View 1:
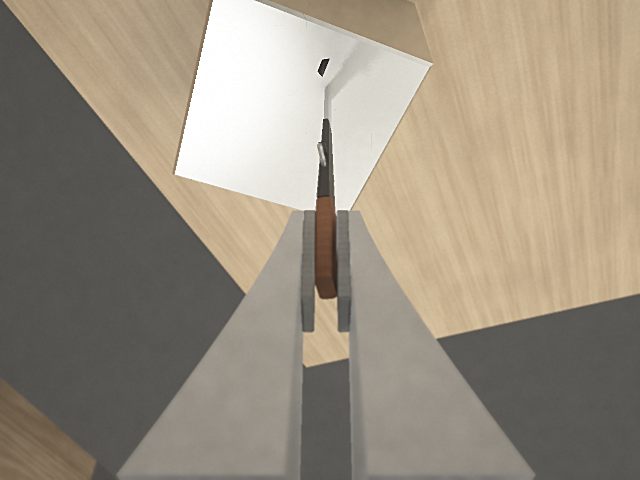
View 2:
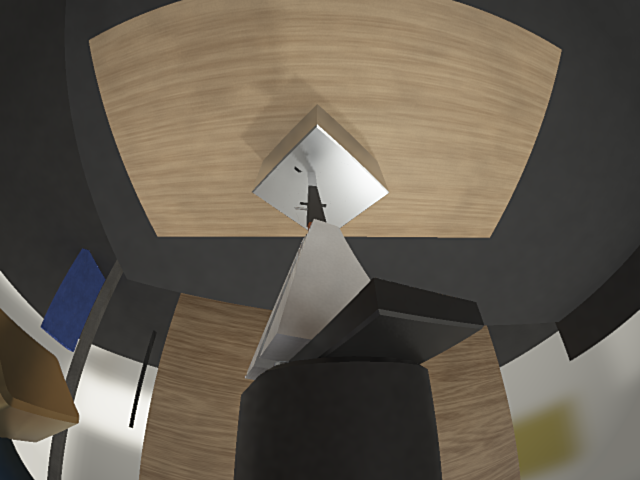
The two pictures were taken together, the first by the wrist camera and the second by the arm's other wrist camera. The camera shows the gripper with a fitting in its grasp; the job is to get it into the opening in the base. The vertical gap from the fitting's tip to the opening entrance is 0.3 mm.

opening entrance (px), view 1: (322, 66)
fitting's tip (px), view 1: (327, 94)
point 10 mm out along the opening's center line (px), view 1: (322, 85)
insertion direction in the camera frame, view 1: [0.00, -0.71, 0.70]
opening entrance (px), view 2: (297, 169)
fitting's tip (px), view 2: (311, 172)
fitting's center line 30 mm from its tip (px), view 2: (314, 207)
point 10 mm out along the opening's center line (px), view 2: (296, 179)
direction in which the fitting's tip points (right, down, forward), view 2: [-0.08, -0.74, 0.67]
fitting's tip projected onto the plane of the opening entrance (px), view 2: (311, 172)
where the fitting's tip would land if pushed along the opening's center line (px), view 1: (327, 93)
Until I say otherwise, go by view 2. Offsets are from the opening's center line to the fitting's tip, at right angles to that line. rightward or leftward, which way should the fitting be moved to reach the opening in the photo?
leftward
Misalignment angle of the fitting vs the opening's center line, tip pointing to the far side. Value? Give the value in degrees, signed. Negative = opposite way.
-1.9
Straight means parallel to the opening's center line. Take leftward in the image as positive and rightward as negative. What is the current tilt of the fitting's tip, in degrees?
5.0°
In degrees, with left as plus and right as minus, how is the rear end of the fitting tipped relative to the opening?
-5.0°
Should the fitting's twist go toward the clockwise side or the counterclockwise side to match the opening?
clockwise
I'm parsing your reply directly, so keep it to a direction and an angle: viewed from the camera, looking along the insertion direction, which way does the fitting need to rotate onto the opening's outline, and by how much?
clockwise 31.0°
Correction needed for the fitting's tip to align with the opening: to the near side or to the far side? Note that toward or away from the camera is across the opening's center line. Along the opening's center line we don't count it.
near side
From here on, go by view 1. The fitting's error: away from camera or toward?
Away from the camera.
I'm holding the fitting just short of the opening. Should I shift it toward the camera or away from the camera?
I should shift it toward the camera.
